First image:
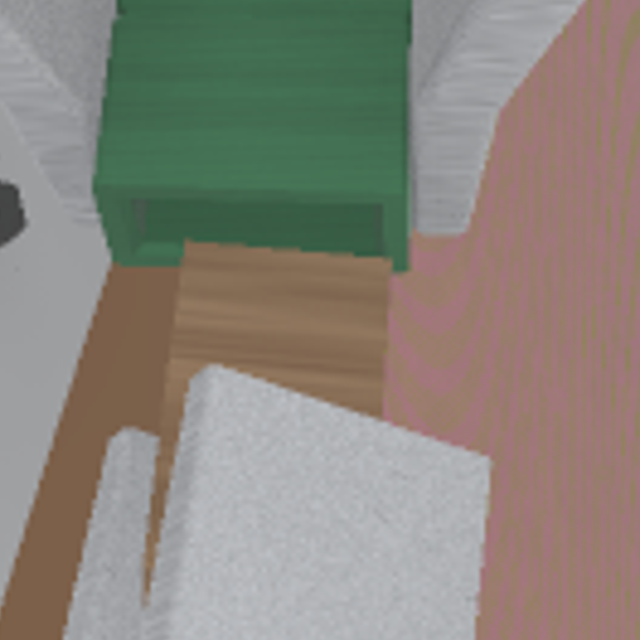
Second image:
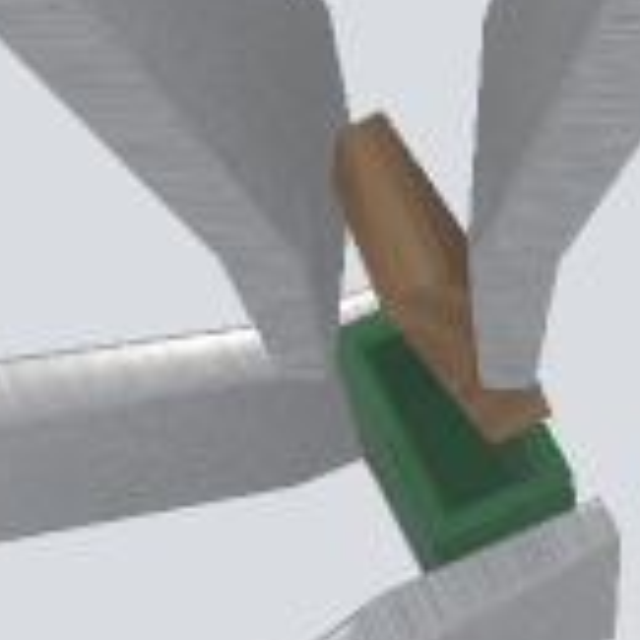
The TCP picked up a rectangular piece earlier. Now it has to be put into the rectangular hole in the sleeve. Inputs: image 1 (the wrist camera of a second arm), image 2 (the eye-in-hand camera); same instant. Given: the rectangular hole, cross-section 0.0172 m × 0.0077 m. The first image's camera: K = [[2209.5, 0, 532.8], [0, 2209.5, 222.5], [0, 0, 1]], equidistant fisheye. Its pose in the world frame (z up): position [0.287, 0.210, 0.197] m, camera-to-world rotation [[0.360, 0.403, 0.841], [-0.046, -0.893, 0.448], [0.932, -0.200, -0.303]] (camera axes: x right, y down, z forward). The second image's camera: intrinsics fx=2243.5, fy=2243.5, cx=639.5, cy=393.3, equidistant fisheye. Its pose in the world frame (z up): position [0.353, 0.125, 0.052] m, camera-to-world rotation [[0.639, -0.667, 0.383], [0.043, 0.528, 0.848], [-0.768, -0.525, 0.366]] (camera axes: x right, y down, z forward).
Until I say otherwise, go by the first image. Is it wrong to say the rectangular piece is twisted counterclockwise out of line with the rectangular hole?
Yes
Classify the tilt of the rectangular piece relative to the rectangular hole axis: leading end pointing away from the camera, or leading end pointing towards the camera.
Away
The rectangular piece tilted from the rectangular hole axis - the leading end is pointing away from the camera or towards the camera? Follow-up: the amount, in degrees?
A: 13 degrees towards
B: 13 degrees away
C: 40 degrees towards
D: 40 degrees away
B
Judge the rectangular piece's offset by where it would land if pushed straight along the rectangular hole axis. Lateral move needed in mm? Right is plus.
-2.6 mm
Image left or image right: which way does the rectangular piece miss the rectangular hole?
Image right
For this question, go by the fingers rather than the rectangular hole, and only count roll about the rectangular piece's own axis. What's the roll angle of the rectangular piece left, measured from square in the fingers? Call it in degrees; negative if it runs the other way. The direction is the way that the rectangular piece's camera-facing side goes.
24
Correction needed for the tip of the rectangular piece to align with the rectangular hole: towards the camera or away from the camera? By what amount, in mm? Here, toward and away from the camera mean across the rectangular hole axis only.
Towards, 4.7 mm
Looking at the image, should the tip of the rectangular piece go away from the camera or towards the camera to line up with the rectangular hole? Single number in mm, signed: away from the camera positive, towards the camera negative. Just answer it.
-4.7
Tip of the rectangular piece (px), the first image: [286, 273]
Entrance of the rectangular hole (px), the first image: [254, 230]
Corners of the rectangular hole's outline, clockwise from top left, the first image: [129, 202], [372, 209], [375, 258], [142, 251]
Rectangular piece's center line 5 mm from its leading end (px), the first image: [281, 327]
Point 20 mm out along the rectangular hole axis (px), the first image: [234, 492]
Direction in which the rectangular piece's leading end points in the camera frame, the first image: [0.01, -0.76, 0.65]
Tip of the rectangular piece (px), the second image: [490, 354]
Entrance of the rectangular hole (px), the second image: [448, 404]
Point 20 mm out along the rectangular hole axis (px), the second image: [420, 277]
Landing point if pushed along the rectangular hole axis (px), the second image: [491, 360]
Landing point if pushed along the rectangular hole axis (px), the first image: [287, 262]
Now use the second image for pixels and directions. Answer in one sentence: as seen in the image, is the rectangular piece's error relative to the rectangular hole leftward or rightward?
Its error is rightward.
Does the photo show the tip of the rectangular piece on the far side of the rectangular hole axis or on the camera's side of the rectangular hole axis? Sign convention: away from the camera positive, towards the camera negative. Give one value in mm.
3.3
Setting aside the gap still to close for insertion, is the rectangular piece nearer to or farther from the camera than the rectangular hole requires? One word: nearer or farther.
farther
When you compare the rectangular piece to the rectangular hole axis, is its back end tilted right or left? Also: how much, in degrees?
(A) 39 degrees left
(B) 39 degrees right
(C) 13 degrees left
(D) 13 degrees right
C
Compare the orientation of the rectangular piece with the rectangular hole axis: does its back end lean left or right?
Left
